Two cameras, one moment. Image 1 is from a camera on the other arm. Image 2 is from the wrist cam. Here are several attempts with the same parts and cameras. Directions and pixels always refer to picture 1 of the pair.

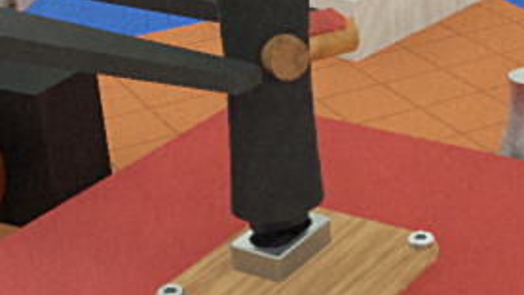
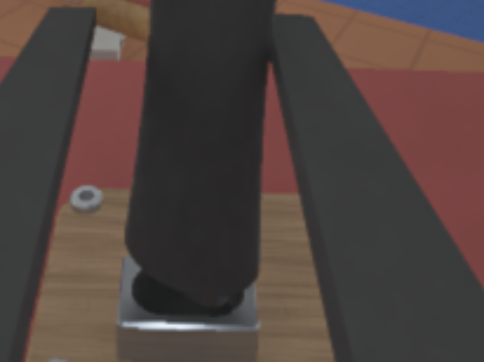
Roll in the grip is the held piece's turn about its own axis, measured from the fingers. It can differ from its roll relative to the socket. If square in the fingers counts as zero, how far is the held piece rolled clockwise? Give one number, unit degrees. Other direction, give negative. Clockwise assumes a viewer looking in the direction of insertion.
+28
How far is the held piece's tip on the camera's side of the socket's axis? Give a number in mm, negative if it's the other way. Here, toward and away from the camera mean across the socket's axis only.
-0.2
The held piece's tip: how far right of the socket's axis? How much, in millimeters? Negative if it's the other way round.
-0.3
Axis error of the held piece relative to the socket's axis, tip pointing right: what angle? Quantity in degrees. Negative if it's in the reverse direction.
0
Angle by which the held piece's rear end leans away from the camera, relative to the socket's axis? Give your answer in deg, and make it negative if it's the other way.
-3
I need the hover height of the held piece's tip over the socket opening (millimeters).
2.1

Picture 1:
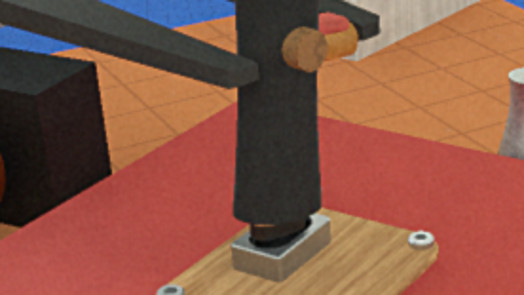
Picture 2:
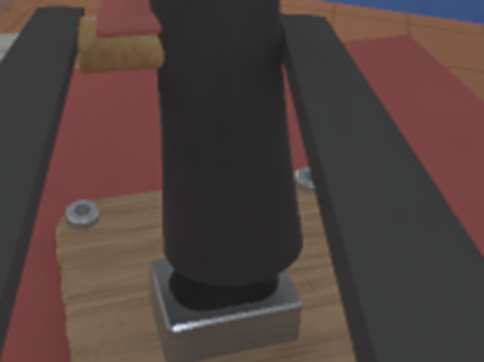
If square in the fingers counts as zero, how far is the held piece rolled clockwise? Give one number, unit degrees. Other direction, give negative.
0
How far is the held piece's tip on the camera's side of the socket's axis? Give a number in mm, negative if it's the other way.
+2.0
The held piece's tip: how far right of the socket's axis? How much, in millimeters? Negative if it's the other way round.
-0.8
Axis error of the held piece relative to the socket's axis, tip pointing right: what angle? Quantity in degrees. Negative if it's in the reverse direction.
-4
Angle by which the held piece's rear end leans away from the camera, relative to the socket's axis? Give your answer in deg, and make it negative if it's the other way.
+5
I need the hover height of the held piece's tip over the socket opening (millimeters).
1.0

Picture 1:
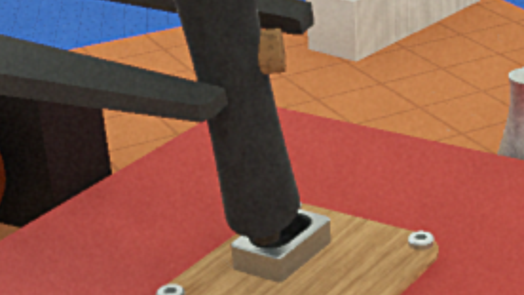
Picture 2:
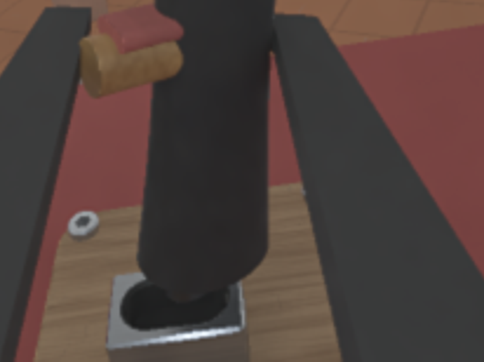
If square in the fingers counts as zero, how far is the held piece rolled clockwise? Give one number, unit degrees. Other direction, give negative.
-31
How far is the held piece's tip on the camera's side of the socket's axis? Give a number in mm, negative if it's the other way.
+4.2
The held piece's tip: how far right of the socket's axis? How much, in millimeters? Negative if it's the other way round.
-3.3
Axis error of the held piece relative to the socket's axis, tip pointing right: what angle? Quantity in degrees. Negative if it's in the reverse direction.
+6
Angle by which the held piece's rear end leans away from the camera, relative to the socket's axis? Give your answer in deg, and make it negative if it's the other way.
-10
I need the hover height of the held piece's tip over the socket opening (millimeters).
3.9
